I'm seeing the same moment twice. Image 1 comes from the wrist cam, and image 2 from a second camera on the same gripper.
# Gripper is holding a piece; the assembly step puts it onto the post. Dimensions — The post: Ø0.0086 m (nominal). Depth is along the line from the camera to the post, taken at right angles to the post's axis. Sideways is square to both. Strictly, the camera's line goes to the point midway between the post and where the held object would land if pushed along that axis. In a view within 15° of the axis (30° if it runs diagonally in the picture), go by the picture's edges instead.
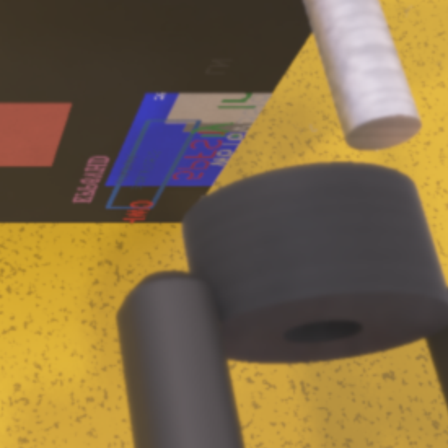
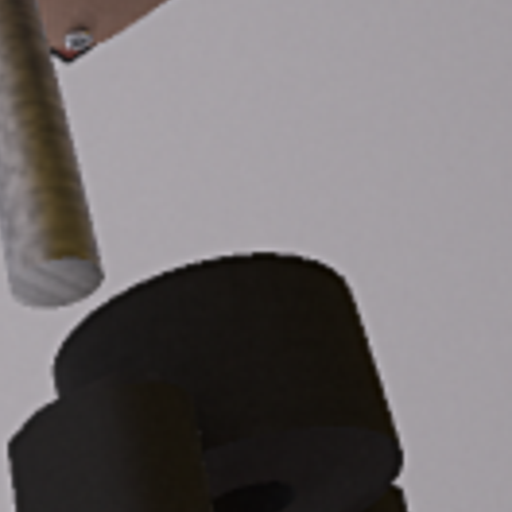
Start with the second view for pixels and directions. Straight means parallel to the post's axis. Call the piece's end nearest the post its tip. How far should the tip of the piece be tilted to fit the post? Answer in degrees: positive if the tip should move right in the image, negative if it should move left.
+1.7°

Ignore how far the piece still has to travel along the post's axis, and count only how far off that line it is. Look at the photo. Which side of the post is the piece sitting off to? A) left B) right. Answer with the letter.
B

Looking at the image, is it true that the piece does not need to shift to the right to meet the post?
Yes
